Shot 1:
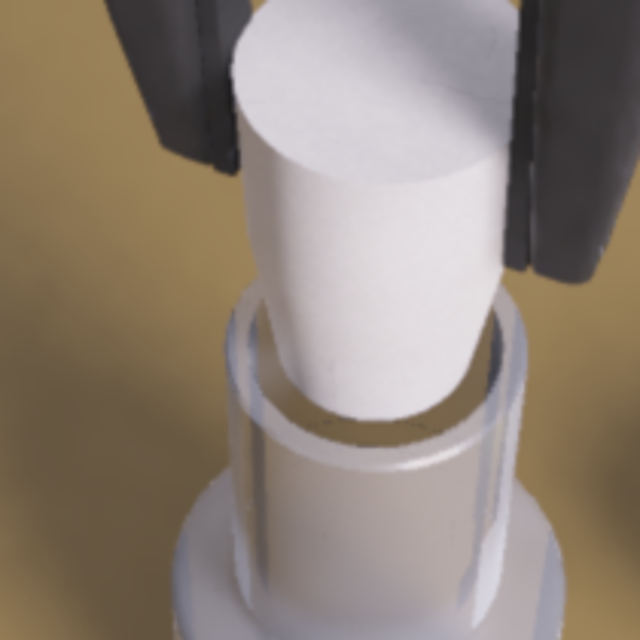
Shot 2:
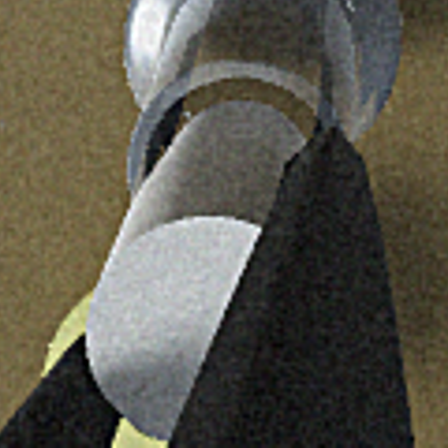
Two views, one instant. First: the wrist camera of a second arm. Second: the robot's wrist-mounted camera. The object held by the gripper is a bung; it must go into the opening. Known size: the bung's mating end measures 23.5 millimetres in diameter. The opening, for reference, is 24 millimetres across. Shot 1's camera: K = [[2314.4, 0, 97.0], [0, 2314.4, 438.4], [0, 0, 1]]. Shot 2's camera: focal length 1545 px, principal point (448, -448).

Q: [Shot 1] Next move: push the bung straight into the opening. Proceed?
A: Yes. It's lined up and straight, so slide it straight in.
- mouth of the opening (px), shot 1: (375, 343)
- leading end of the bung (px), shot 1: (374, 340)
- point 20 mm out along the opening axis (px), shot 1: (380, 205)
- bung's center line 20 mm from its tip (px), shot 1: (380, 202)
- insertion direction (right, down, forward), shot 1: [0.08, 0.57, 0.82]
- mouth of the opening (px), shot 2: (238, 169)
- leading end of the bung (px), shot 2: (240, 169)
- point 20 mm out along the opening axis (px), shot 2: (223, 248)
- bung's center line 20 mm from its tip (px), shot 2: (224, 250)
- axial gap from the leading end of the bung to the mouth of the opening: 0.2 mm
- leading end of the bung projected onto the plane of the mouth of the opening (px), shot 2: (240, 169)
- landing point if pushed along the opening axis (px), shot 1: (374, 342)

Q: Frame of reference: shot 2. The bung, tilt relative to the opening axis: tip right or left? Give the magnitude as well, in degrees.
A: 0°
